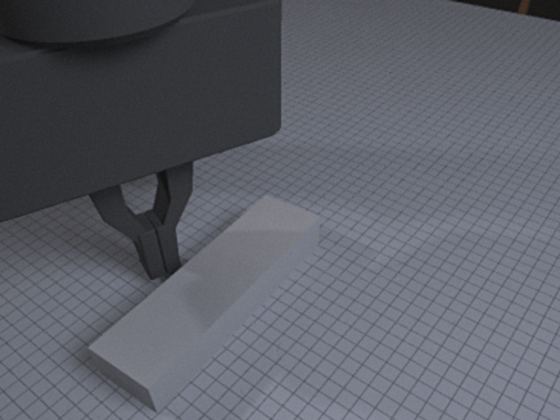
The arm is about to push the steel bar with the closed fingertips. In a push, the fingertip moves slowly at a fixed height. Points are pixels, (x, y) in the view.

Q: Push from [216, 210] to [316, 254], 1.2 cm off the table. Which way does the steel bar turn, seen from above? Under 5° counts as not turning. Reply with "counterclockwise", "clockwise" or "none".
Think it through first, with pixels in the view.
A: In the view, it goes mostly right.
The center of mass is at [219, 288].
The push's line passes above the center of mass.
Pushing right, above the center of mass, turns it clockwise.
Answer: clockwise
